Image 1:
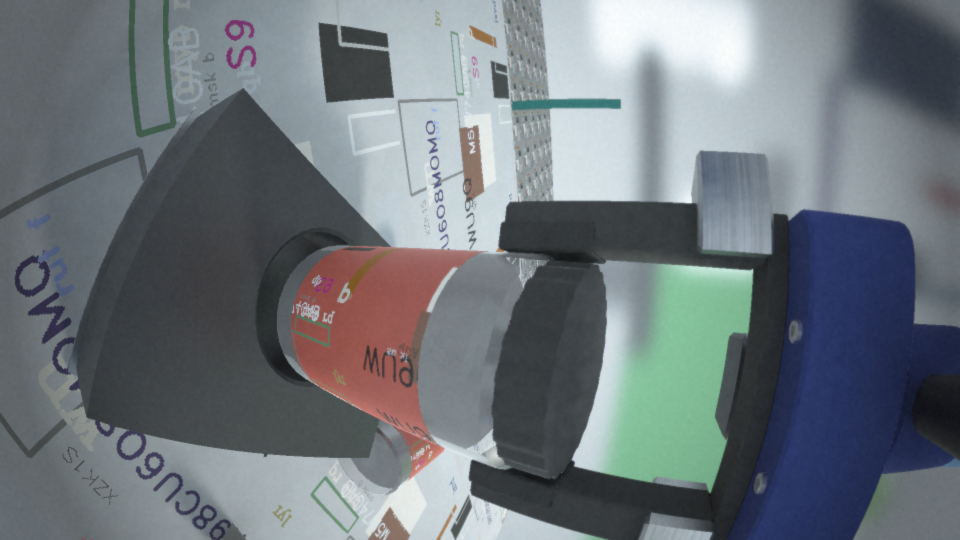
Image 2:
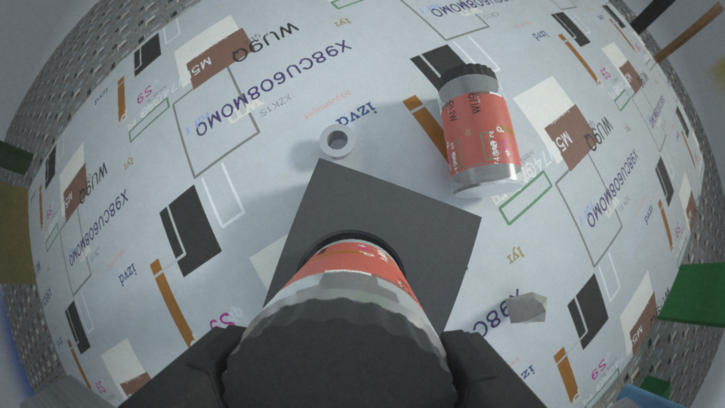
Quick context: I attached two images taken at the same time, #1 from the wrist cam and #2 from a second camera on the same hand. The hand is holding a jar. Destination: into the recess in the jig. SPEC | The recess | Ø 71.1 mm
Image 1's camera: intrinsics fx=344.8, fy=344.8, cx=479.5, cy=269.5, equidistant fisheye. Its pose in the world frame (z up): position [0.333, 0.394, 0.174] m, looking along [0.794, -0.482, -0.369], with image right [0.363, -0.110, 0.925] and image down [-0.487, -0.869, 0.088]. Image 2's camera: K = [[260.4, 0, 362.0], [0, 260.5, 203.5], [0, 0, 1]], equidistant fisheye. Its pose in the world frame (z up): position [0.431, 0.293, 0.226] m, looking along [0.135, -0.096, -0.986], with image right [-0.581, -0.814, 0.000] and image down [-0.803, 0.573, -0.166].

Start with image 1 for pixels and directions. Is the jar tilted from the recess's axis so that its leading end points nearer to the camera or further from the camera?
further
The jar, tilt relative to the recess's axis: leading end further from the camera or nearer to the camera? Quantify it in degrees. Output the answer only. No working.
further, 9.4°
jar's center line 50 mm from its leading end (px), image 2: (347, 323)
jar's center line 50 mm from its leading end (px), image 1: (420, 338)
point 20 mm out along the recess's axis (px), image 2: (348, 290)
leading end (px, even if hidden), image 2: (352, 288)
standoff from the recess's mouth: 10.3 mm
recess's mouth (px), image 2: (350, 285)
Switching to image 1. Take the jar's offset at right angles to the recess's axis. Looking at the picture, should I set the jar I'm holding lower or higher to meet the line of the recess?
higher
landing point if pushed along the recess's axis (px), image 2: (352, 285)
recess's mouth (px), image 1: (322, 309)
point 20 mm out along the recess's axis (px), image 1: (352, 316)
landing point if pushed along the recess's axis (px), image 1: (321, 312)
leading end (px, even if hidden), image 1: (337, 316)
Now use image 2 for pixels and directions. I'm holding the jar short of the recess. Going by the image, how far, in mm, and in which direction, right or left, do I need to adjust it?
1.6 mm, left
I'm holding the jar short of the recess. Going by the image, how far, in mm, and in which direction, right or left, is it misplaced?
1.6 mm, right
